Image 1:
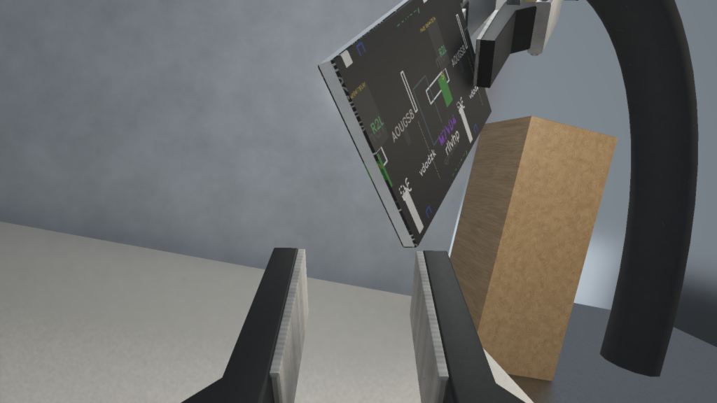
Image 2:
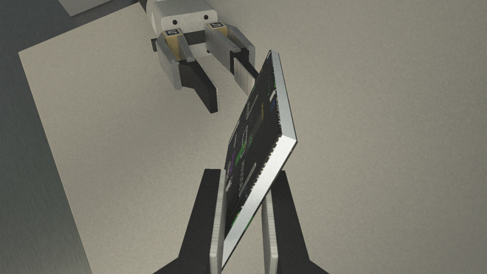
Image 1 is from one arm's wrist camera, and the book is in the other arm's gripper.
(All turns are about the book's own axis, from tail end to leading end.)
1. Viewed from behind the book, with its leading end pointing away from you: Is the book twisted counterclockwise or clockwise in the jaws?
clockwise

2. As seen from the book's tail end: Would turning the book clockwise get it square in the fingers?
no

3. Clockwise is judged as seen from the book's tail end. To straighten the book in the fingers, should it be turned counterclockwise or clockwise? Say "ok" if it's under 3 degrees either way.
counterclockwise

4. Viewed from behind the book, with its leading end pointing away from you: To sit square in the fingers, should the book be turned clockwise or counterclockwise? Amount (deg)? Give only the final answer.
21.0 degrees counterclockwise
